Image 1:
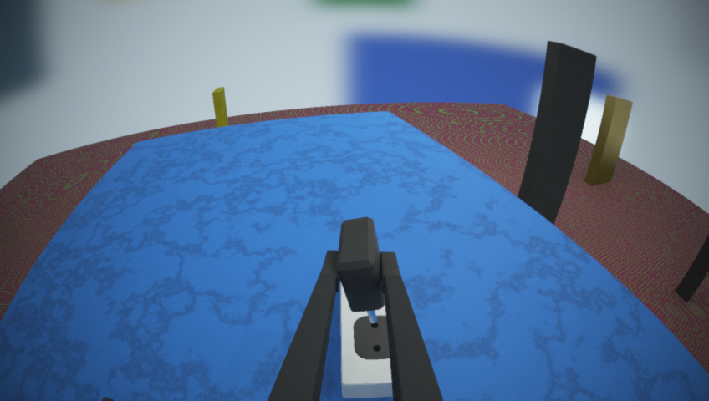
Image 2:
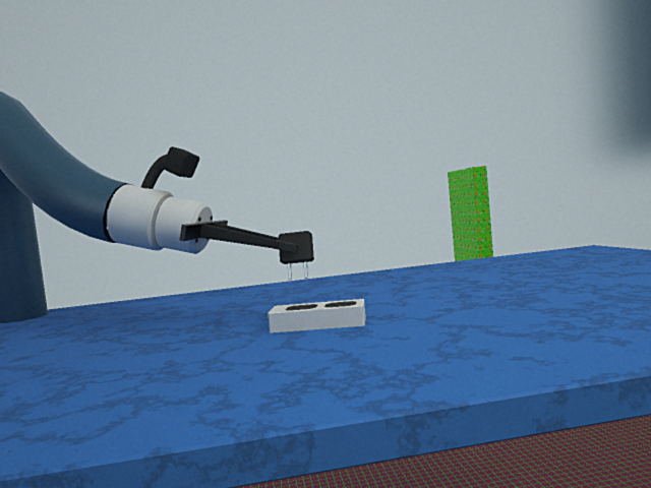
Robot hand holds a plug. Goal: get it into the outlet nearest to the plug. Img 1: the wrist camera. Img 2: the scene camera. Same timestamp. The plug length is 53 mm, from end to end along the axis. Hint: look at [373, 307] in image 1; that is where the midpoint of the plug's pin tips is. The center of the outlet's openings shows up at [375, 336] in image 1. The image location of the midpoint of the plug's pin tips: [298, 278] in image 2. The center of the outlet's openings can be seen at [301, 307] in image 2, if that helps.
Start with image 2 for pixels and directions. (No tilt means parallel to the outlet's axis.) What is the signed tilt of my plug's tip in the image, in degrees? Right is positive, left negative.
-2°
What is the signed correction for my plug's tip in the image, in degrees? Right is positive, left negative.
2°
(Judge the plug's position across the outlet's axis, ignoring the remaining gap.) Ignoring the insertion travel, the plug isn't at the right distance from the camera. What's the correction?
Bring it closer to the camera.
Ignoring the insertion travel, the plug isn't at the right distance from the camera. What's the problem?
It's too far from the camera.
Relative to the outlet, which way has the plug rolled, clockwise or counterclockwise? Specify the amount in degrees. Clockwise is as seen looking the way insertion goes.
clockwise, 4°
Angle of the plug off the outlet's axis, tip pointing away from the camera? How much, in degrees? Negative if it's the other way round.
-12
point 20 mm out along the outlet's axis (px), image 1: [377, 318]
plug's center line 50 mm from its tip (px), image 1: [356, 243]
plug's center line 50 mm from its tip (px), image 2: [295, 235]
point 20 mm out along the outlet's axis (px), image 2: [299, 289]
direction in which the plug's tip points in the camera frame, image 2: [0.08, 0.99, -0.14]
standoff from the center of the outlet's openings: 32.1 mm
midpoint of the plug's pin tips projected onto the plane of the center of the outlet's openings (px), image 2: [301, 306]
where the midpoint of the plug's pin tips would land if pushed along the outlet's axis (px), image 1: [370, 337]
